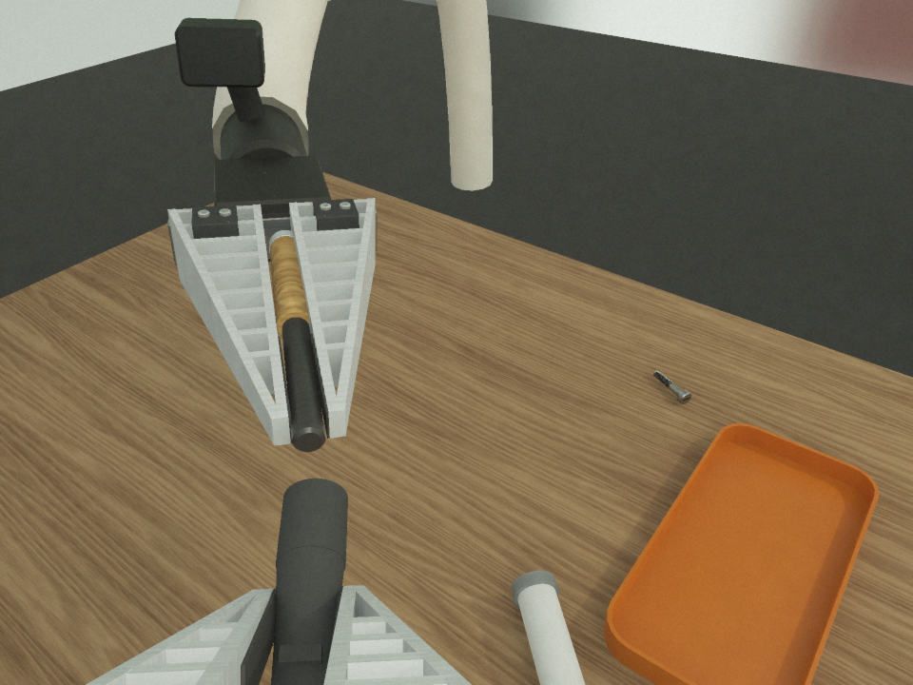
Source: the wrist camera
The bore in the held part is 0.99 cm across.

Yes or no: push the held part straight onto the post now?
No. Tilt the held part's tail end 9° right and 5° towards the camera, pivoting on its leading end. Then slide it straight on.
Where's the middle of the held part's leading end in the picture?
(316, 497)
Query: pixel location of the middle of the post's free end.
(309, 442)
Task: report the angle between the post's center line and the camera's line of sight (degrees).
42
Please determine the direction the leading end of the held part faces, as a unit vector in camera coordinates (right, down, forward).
[-0.08, -0.65, 0.76]
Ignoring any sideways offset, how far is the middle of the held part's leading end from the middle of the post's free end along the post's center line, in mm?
21.7 mm
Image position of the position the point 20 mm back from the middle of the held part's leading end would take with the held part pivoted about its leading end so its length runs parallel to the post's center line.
(323, 558)
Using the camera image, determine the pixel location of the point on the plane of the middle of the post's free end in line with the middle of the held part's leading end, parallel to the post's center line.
(309, 442)
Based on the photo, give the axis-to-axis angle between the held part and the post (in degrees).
10
